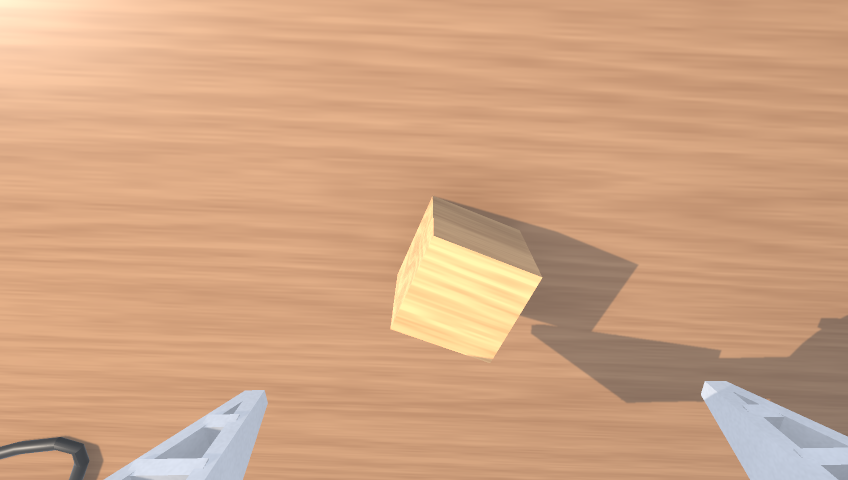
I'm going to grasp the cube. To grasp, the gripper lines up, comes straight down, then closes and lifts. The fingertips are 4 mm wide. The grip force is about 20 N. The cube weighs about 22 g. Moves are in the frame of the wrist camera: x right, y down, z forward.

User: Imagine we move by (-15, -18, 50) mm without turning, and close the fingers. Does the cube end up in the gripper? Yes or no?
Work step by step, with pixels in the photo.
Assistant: Open fingertips: (275, 294) and (564, 286)
Their height above the table: 10 mm
Way in: clear.
The fingers overlap it by 23 mm from their tips.
Width at the pads: 38 mm
Once gripped, the pads press on it about 10° from head-on.
Weight: about 22 g
Center of mass: (460, 275), 11 mm horizontally from the middle of where it's gripped
The pads can hold that.
Answer: Yes

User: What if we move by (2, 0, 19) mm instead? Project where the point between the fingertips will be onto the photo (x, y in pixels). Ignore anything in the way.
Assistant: (481, 368)

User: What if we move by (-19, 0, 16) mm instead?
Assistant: (401, 371)

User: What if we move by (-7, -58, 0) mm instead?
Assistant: (450, 139)

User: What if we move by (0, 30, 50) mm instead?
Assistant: (462, 429)
